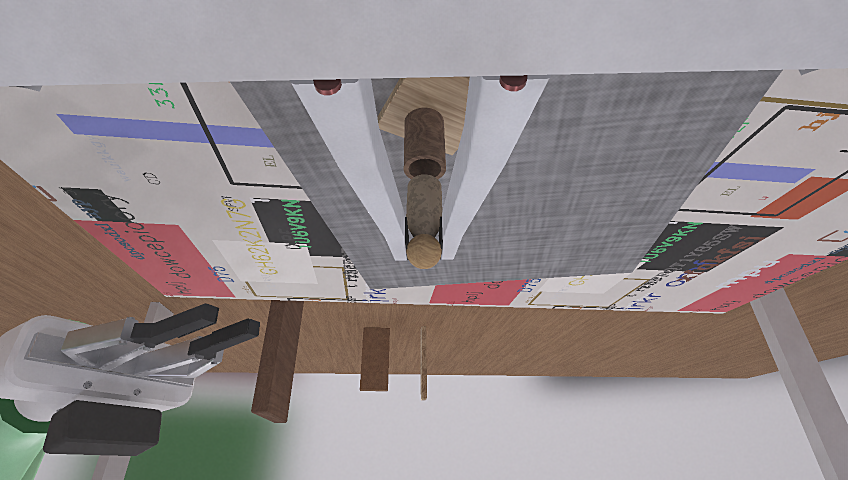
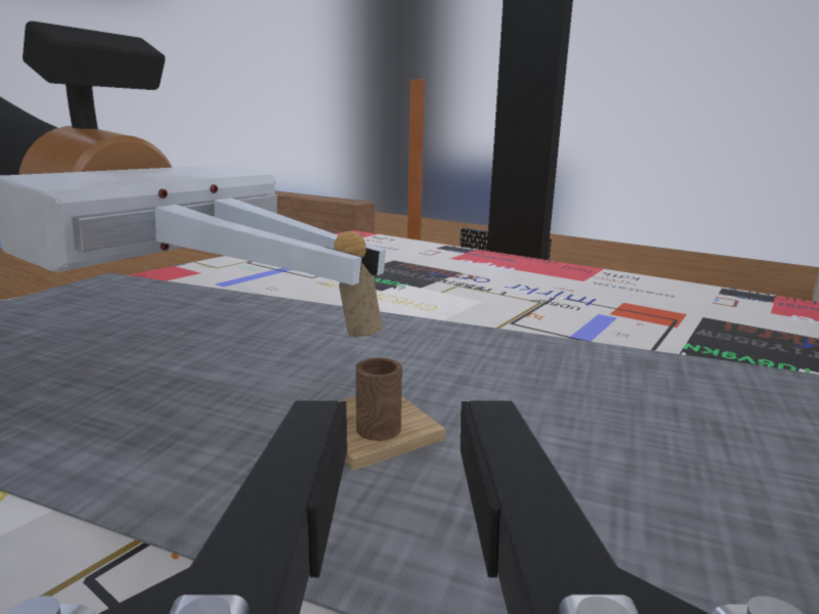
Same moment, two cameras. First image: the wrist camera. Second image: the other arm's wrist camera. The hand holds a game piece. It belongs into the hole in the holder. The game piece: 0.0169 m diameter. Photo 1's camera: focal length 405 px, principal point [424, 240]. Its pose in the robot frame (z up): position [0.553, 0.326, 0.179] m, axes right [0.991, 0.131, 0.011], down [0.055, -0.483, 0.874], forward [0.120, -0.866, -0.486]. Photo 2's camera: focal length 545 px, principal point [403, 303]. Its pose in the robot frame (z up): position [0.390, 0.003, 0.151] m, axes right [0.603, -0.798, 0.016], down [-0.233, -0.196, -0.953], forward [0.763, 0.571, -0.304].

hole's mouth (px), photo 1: [424, 169]
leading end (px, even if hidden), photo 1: [424, 186]
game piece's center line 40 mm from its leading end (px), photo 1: [424, 249]
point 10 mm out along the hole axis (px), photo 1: [425, 184]
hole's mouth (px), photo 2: [378, 367]
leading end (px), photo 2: [365, 331]
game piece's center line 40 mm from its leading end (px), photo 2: [350, 250]
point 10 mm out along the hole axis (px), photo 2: [378, 347]
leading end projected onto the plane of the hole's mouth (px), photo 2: [365, 364]
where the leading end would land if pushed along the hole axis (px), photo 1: [424, 160]
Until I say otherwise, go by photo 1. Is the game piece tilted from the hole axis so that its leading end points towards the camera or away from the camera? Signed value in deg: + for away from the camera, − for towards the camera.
11
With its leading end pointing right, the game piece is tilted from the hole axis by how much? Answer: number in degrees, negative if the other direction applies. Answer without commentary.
1
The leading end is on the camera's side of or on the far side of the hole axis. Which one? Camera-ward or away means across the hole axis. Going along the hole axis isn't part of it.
camera's side
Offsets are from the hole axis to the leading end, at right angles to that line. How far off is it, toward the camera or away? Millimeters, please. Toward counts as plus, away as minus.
+7 mm
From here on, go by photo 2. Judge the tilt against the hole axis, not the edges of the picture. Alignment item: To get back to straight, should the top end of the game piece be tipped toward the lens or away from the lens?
The top end should be tipped 5° toward the lens.
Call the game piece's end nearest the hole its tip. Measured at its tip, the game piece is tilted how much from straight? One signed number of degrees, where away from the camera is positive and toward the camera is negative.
-5°
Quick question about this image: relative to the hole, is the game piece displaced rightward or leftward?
It's displaced leftward.
